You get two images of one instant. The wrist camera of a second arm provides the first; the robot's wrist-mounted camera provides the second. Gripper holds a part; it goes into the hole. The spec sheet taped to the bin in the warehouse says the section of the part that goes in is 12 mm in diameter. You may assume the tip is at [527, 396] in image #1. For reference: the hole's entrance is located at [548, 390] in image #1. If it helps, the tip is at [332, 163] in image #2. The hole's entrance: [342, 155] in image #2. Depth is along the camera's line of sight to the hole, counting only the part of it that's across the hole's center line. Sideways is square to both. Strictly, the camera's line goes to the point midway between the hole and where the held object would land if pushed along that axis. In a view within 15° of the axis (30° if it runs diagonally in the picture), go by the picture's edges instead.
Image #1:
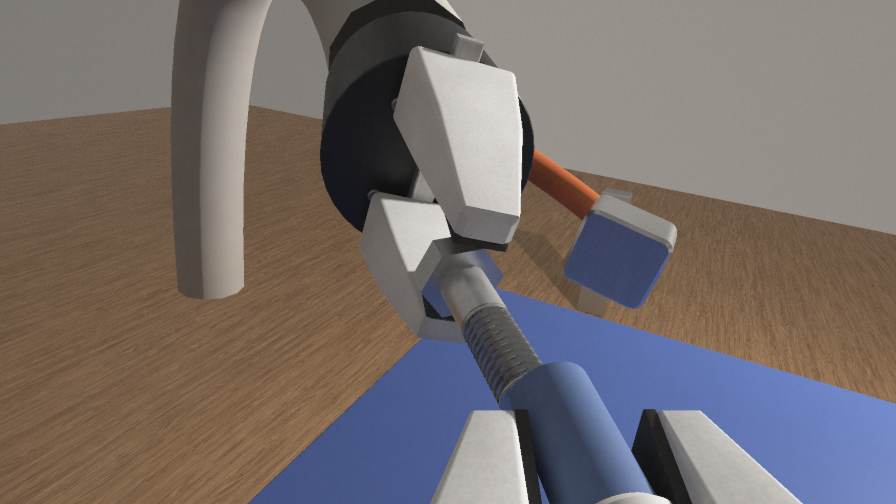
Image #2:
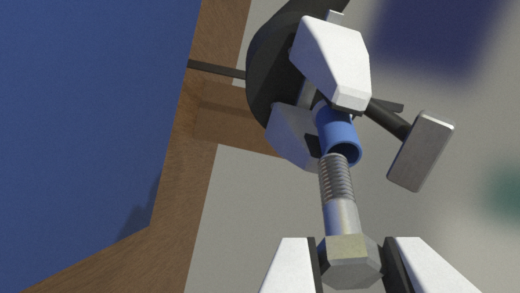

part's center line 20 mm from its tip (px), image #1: [489, 329]
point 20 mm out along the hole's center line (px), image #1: [515, 321]
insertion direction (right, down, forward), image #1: [0.21, 0.55, -0.81]
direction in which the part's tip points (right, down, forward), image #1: [0.31, 0.54, -0.78]
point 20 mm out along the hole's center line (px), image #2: [352, 192]
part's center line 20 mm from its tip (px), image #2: [338, 205]
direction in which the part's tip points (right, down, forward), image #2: [0.04, -0.69, 0.72]
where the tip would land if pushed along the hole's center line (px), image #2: [331, 159]
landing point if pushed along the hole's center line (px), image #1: [531, 405]
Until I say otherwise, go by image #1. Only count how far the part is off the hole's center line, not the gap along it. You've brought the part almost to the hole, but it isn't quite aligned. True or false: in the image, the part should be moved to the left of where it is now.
False
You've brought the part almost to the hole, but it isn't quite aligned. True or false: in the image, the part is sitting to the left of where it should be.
True
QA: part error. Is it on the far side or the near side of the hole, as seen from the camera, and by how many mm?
Far side, 2.1 mm
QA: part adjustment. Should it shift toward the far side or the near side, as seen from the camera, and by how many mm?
Near side, 2.1 mm
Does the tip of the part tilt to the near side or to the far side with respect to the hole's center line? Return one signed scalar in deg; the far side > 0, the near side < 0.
+2.8
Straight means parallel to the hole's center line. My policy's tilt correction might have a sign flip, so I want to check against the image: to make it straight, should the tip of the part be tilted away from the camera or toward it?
The tip should be tilted toward the camera.
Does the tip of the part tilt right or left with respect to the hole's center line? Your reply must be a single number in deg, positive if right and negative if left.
+5.3
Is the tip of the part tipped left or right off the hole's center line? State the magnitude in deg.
5.3° right
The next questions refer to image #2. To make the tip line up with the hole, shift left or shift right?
right
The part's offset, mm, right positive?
-4.6 mm
